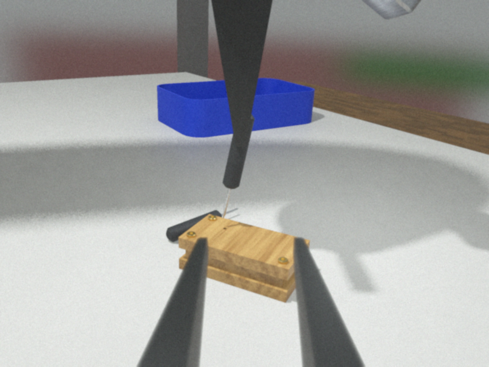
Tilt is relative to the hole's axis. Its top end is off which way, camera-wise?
Away from the camera.
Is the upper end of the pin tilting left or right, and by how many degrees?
Right, 10 degrees
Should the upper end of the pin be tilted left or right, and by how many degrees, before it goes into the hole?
Left, 10 degrees
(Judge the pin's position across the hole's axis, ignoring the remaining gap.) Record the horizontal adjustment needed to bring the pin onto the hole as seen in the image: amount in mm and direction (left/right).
1.3 mm right
